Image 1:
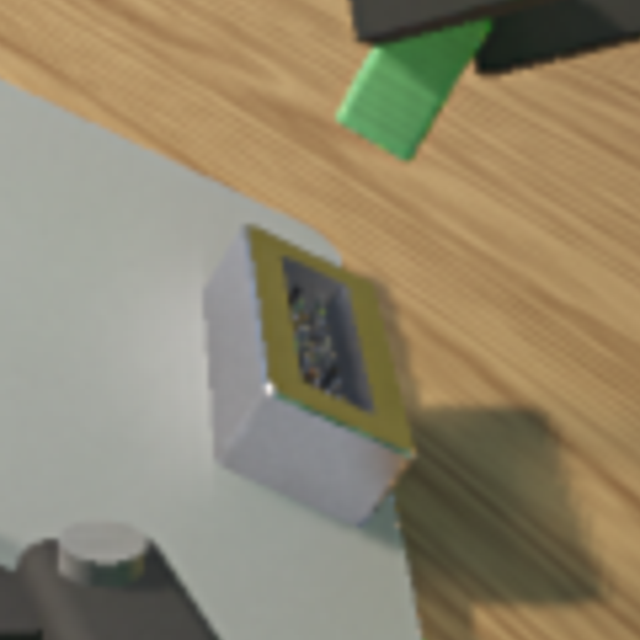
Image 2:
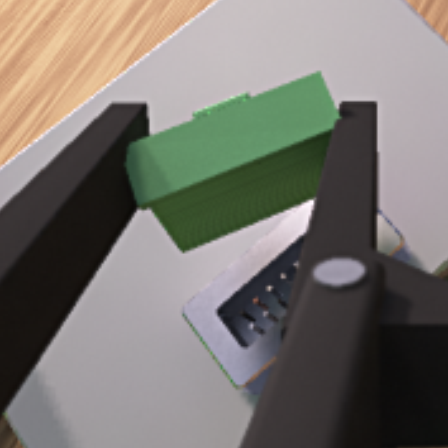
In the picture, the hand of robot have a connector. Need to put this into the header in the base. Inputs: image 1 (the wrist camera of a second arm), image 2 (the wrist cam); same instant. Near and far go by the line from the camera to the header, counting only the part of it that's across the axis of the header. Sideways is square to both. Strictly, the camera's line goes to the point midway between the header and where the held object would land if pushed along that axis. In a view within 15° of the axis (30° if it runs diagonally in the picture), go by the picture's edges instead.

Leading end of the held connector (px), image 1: (378,122)
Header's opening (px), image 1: (326,330)
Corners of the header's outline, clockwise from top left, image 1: (280,253), (347,284), (376,416), (301,382)
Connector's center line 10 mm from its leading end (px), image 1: (427,38)
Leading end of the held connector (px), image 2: (258,195)
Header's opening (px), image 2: (292,274)
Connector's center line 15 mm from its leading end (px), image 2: (241,156)
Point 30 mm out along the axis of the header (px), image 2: (241,228)
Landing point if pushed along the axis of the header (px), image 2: (292,231)
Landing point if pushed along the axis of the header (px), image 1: (275,287)

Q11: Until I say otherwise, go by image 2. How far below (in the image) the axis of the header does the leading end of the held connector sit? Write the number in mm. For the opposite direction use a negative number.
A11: -7.4

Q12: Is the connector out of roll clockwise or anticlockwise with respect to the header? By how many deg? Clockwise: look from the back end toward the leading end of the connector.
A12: Clockwise, 17 degrees

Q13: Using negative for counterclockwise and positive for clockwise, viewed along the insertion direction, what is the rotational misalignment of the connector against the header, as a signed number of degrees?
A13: +17°

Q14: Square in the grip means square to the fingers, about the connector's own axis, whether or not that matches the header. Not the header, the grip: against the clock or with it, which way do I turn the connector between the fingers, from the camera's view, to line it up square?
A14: with

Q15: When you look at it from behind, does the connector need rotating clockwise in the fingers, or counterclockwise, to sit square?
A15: clockwise

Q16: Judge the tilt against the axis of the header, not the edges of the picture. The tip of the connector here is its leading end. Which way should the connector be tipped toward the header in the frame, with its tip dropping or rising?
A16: rising

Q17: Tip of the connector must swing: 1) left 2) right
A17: 2

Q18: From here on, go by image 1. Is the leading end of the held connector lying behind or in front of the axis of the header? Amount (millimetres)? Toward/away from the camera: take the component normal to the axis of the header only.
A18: Behind, 2.1 mm

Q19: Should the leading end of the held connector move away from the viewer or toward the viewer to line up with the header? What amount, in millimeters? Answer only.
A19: Toward, 2.1 mm

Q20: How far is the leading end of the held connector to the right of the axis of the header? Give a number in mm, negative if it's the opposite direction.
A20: -7.2

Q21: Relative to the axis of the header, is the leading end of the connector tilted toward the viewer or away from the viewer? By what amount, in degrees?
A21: Toward, 8 degrees

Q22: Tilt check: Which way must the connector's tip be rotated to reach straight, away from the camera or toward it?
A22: The tip must be rotated 8° away from the camera.
